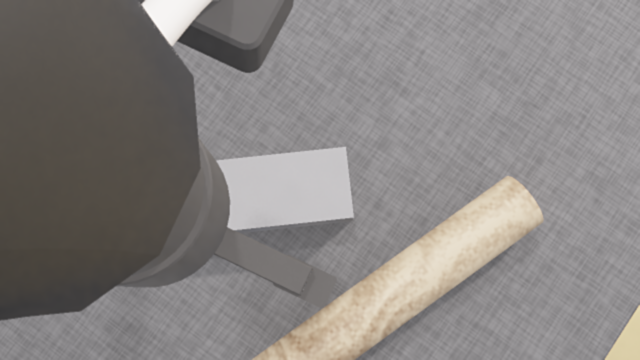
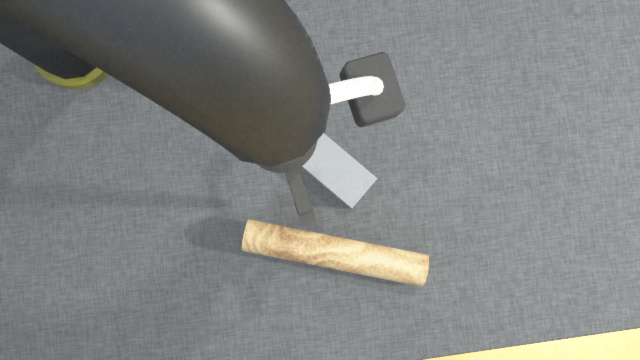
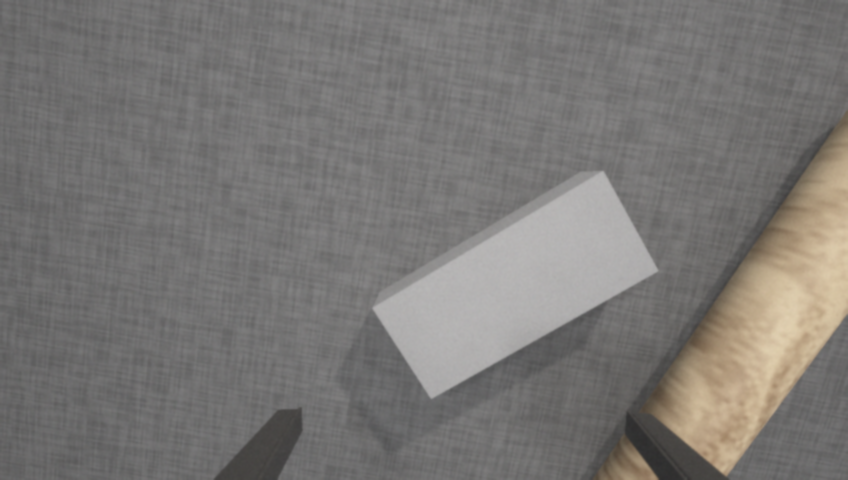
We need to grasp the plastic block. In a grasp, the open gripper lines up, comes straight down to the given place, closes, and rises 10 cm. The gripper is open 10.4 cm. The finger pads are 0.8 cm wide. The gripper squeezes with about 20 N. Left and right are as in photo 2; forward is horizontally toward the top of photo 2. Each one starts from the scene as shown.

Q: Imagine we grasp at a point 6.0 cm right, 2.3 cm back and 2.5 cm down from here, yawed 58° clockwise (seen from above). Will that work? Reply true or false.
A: true

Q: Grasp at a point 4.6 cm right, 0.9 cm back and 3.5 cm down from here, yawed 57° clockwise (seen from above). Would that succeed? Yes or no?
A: Yes

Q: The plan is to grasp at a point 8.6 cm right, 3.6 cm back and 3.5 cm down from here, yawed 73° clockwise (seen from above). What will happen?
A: It slips out as the fingers close.

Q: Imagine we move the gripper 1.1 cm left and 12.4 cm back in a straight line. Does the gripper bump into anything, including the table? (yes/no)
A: no

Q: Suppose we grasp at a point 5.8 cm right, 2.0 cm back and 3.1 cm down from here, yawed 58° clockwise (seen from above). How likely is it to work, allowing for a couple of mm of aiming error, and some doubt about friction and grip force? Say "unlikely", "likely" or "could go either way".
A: likely

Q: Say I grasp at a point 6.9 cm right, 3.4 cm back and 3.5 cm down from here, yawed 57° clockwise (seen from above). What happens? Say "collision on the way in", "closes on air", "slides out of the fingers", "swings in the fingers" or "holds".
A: collision on the way in

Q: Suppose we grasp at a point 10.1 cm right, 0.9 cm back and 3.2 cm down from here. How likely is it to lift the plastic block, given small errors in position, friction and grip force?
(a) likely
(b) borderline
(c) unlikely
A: c

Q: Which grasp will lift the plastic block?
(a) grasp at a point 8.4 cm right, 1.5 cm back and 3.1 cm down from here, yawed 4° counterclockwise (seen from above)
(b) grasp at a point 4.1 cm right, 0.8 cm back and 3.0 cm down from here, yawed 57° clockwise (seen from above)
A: (b)

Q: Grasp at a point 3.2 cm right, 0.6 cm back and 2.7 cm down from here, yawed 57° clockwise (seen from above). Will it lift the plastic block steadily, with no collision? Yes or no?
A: Yes

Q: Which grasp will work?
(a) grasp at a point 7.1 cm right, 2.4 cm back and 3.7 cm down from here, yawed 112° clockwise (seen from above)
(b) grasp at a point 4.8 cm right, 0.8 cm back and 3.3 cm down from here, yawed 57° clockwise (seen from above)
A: (b)
